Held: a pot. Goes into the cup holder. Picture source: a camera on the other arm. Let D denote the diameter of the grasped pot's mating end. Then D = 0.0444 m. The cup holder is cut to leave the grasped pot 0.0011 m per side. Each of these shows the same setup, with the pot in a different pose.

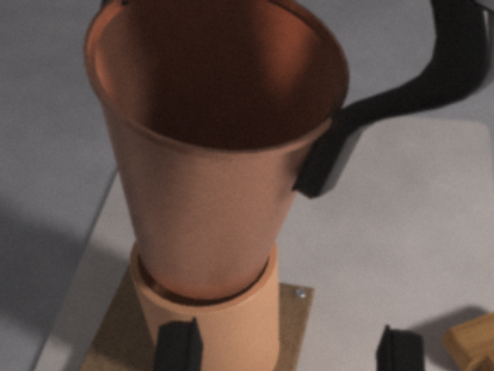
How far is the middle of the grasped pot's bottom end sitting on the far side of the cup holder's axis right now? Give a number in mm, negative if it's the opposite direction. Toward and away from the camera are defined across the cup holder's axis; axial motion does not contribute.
0
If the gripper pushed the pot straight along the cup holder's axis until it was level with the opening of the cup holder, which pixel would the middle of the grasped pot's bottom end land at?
(205, 253)

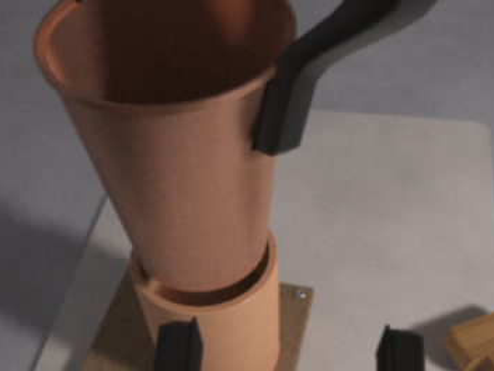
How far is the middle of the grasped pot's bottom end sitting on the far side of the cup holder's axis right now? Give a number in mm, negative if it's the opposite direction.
0
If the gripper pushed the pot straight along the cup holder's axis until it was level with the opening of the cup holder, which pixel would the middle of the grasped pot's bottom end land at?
(204, 253)

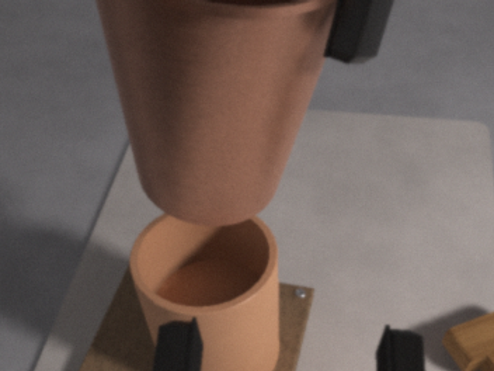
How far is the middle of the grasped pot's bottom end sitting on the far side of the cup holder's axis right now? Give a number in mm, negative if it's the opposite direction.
7
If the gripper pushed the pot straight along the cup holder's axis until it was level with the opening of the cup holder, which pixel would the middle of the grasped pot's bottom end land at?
(218, 237)

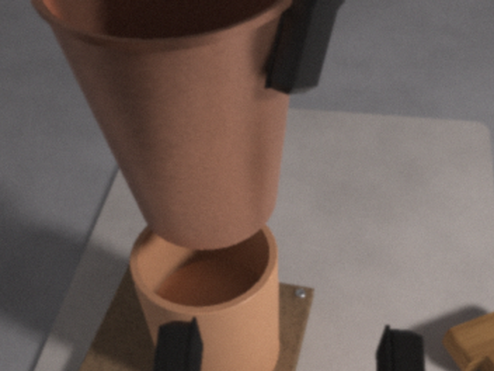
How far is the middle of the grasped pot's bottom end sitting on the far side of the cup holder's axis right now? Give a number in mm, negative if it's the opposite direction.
4
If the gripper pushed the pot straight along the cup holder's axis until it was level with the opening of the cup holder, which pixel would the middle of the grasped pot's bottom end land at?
(215, 243)

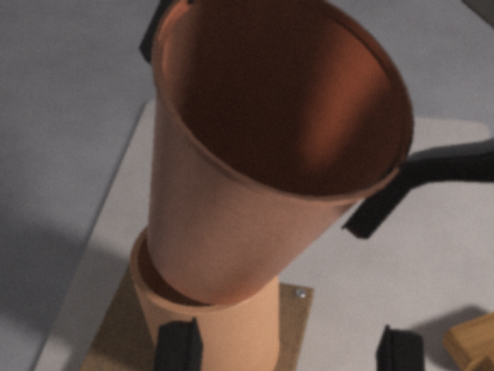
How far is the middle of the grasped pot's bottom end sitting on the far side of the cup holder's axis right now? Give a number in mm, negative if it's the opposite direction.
-4
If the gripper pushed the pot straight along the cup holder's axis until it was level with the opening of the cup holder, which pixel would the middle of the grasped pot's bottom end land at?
(216, 261)

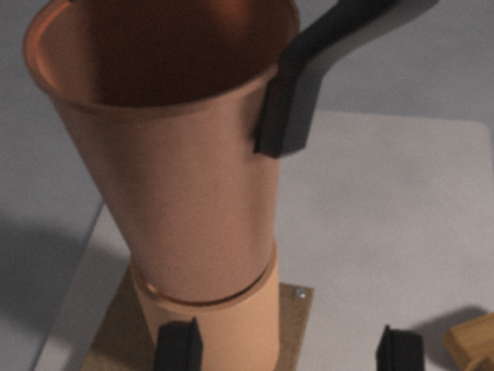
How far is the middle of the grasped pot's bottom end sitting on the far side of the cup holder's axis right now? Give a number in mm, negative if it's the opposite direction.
-7
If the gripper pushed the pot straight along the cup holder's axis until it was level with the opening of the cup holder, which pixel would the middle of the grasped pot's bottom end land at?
(208, 269)

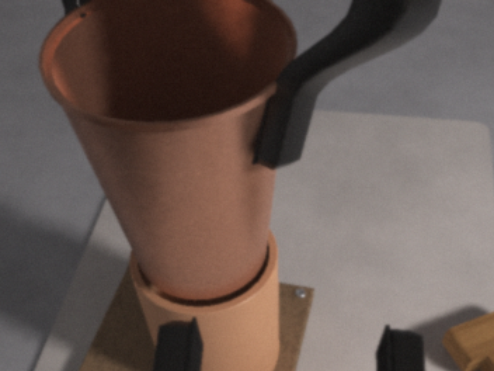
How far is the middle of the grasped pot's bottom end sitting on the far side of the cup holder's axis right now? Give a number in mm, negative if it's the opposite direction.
0
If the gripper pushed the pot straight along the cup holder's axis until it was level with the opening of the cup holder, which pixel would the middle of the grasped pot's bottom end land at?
(203, 253)

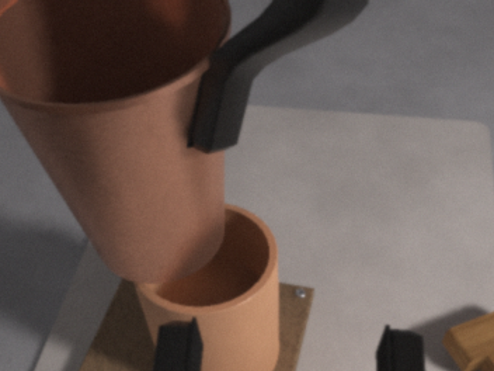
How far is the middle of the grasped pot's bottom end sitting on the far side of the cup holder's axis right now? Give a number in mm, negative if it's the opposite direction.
7
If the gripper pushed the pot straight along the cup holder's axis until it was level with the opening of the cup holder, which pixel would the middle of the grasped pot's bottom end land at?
(163, 246)
